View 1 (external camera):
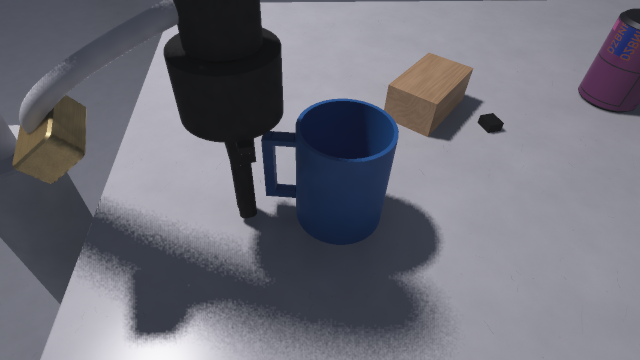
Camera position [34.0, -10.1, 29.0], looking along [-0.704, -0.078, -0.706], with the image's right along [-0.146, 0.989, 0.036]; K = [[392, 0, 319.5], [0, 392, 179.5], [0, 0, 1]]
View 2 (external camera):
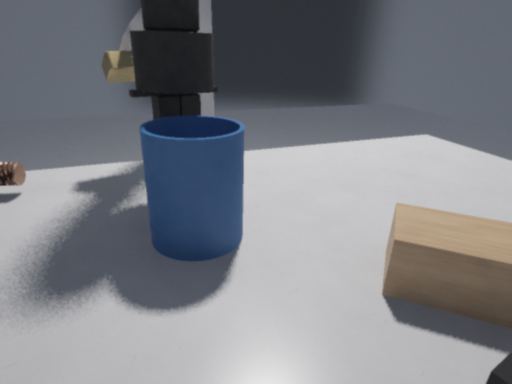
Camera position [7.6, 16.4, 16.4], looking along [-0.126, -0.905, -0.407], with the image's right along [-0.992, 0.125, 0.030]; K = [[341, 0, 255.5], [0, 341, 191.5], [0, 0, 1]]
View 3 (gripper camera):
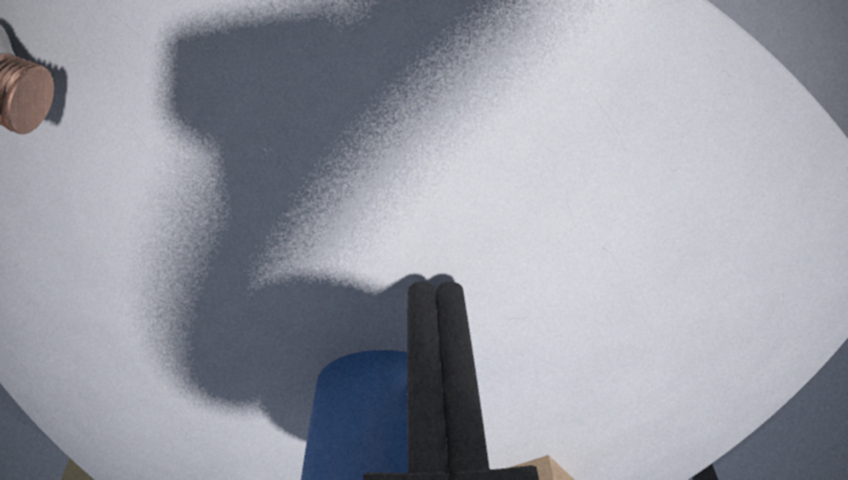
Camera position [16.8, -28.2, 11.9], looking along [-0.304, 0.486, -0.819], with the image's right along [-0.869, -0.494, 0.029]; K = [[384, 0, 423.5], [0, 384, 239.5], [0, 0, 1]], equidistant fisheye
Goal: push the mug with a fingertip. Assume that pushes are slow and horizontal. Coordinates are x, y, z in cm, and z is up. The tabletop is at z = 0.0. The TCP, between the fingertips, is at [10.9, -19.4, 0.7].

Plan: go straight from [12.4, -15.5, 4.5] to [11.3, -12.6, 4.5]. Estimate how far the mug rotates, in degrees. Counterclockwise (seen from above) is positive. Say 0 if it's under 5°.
9
